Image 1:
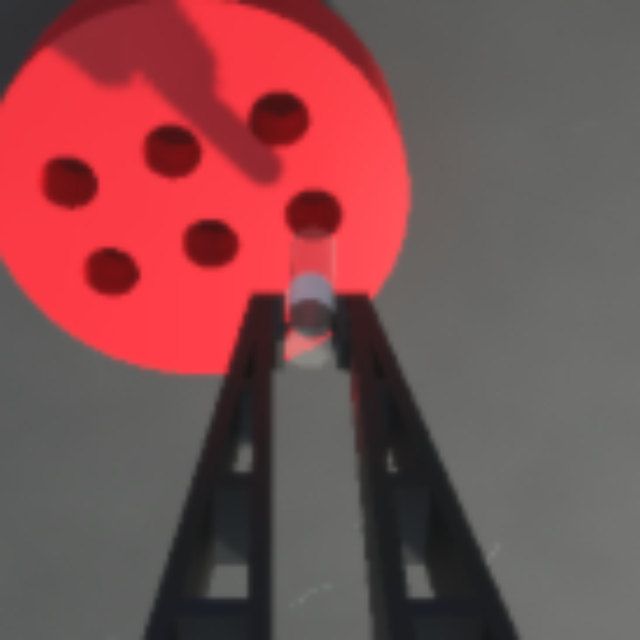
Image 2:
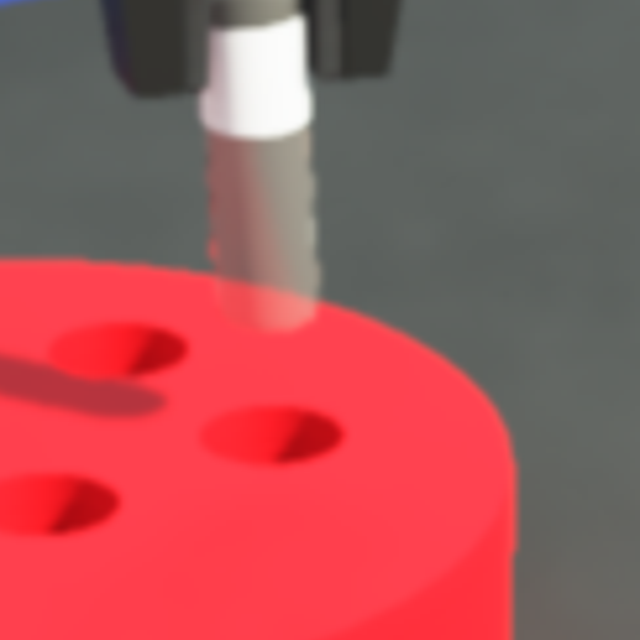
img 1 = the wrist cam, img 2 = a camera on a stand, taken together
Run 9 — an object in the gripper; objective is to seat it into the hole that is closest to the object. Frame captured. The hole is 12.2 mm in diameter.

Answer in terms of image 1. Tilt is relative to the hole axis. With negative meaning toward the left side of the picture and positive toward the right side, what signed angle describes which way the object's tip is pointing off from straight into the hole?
+2°

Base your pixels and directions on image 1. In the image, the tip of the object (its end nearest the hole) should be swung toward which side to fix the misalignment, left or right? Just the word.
left
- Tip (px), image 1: (313, 244)
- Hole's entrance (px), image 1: (313, 215)
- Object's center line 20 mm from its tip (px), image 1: (310, 300)
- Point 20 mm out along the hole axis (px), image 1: (315, 266)
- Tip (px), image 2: (268, 313)
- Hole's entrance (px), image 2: (271, 435)
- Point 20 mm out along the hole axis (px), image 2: (266, 209)
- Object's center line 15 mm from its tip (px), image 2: (257, 141)
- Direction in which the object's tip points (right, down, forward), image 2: [0.02, 0.86, 0.52]
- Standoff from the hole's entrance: 11 mm
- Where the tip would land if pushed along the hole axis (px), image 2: (271, 436)
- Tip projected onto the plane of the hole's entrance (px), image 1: (312, 216)

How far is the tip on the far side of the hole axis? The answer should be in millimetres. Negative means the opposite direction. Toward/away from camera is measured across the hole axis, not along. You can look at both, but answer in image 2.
0
